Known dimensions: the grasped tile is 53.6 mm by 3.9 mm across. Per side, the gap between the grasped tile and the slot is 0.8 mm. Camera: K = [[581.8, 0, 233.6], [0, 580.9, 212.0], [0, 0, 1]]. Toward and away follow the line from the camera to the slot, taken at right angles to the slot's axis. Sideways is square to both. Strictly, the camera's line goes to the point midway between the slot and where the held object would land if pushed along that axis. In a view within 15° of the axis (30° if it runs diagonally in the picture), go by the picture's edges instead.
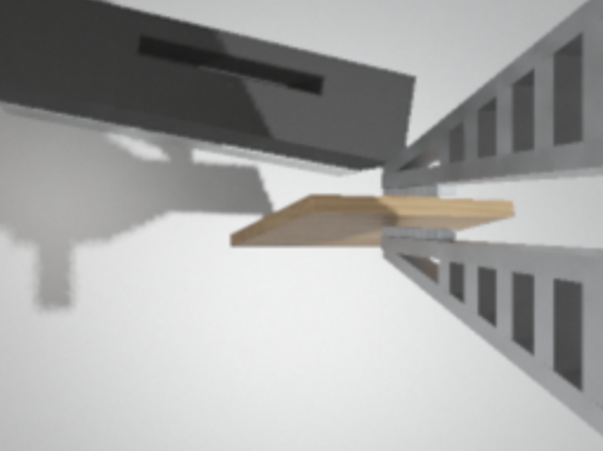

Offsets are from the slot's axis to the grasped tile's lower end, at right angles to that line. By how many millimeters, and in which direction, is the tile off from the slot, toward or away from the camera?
2.7 mm away from the camera

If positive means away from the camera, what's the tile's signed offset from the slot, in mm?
+2.7 mm

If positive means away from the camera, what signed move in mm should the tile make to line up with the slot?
-2.7 mm

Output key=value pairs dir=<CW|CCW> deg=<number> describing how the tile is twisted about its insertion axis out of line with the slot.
dir=CCW deg=9

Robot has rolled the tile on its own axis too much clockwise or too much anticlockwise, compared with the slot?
anticlockwise

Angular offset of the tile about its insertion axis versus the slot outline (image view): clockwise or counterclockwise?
counterclockwise

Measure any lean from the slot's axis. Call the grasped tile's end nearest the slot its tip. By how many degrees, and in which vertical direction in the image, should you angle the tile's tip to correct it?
8° up

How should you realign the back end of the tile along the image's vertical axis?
Tilt it down

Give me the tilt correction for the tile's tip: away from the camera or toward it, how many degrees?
Away from the camera, 13°

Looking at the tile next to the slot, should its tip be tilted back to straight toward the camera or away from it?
Its tip should be tilted back away from the camera.

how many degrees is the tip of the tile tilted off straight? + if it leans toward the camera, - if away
+13°

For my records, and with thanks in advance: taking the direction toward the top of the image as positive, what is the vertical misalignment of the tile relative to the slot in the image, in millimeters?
-55.1 mm

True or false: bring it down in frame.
False

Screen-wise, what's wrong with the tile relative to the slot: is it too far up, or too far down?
It's too far down on the screen.
